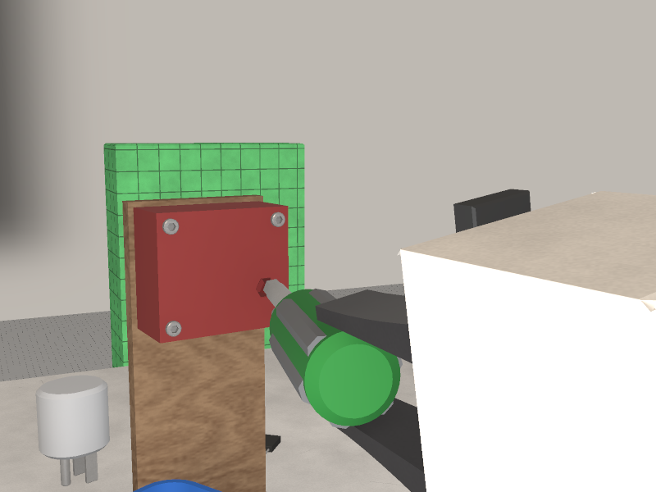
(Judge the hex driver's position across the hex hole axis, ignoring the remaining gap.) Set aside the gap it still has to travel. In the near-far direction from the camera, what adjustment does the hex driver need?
Move it nearer the camera.
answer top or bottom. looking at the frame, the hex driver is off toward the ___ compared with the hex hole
top
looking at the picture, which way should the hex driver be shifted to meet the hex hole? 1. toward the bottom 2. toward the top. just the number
1
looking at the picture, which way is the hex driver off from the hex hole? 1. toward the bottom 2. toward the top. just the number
2
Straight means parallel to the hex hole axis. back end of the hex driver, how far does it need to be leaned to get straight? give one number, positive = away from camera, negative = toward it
+19.1°
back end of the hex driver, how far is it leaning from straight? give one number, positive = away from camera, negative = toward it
-19.1°
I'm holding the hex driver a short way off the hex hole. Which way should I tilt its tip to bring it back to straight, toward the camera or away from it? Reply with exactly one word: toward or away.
toward
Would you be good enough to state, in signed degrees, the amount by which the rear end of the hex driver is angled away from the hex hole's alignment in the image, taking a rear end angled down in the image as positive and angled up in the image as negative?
+6.0°
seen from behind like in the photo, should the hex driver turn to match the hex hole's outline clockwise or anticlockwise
clockwise
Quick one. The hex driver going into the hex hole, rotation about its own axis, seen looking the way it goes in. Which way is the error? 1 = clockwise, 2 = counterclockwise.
2
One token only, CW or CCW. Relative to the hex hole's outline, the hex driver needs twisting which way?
CW
